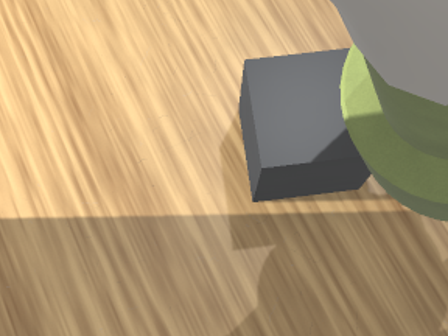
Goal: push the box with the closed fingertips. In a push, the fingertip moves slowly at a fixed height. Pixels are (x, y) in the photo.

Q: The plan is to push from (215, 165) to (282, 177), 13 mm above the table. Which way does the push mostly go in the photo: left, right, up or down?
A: right

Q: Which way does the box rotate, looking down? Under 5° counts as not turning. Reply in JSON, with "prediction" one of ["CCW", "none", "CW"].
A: {"prediction": "CCW"}
